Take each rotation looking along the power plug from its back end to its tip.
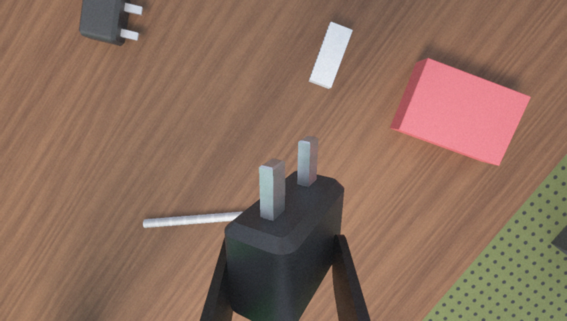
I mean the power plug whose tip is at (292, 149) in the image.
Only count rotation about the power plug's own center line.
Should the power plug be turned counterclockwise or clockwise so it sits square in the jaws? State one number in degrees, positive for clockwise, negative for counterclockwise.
29

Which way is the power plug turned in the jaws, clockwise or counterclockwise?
counterclockwise
